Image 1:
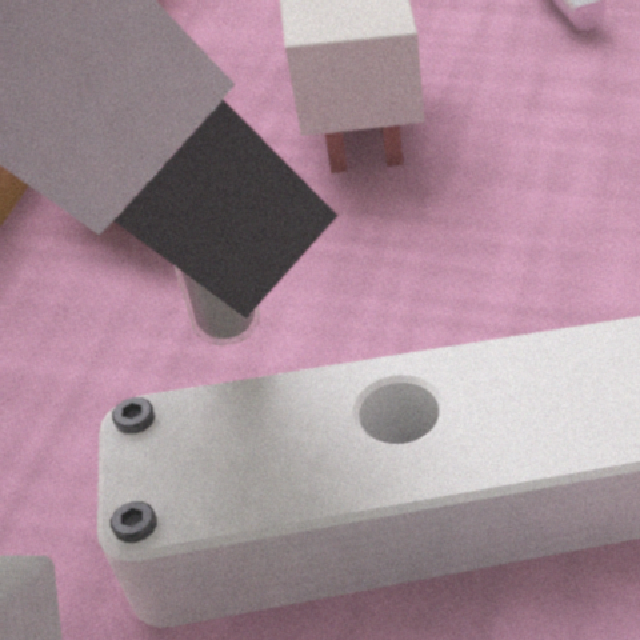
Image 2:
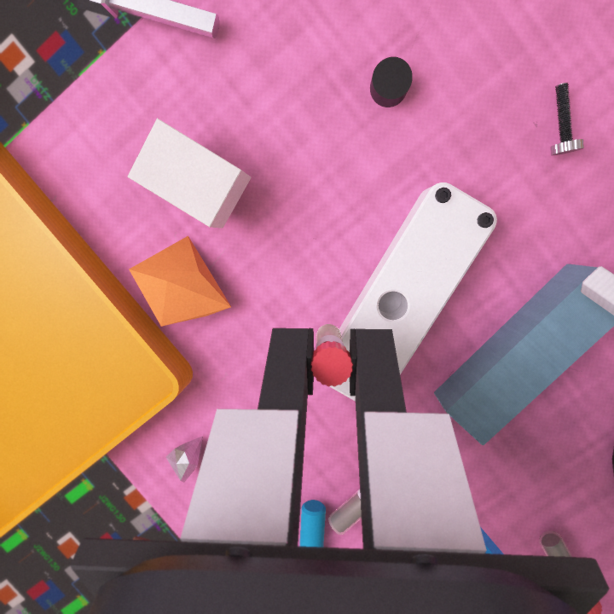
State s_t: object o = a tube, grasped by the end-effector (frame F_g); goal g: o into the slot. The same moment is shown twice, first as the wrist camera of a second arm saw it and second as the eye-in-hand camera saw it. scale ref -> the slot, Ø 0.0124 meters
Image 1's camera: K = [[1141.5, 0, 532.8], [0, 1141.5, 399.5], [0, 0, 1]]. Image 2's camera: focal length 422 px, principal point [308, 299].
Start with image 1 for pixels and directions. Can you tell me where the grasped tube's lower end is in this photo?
[227, 323]
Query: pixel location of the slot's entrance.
[398, 409]
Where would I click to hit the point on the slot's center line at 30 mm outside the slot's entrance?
[380, 265]
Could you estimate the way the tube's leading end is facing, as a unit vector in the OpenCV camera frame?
[-0.03, 0.63, 0.78]
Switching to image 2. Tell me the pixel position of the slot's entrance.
[393, 306]
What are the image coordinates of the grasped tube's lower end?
[328, 335]
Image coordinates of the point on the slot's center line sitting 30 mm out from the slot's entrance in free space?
[405, 319]
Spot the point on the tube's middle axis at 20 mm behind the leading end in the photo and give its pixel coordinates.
[329, 348]
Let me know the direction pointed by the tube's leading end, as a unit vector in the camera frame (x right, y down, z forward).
[0.02, -0.15, 0.99]
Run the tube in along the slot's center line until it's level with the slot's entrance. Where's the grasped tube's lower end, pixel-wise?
[328, 332]
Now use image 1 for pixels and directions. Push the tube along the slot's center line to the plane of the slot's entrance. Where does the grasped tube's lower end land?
[234, 350]
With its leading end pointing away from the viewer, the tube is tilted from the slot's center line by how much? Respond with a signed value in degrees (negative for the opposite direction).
2
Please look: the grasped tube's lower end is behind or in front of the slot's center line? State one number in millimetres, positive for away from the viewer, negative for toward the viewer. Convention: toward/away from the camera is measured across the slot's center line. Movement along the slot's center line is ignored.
18.9
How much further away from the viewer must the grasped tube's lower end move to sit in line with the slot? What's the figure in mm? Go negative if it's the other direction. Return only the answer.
-18.9
